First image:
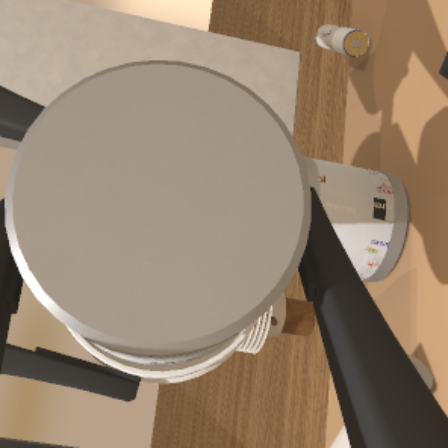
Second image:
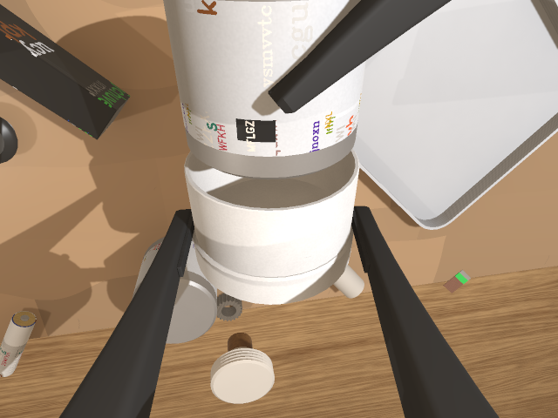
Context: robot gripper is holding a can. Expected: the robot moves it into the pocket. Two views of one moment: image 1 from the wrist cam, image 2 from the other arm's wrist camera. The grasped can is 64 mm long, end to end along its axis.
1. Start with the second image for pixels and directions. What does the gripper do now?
It's lined up and straight, so push it straight in.
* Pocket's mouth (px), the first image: (160, 261)
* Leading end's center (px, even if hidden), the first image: (160, 255)
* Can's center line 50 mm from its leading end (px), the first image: (159, 212)
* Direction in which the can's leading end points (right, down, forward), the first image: [-0.01, 0.31, 0.95]
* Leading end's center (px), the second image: (271, 137)
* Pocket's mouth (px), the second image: (271, 158)
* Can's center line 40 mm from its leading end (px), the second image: (269, 23)
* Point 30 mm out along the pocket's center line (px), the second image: (270, 82)
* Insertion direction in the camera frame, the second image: [0.00, 0.79, 0.61]
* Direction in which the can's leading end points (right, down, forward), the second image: [0.00, 0.79, 0.61]
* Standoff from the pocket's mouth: 9 mm
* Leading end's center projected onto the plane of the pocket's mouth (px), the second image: (271, 158)
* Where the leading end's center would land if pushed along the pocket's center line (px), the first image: (160, 261)
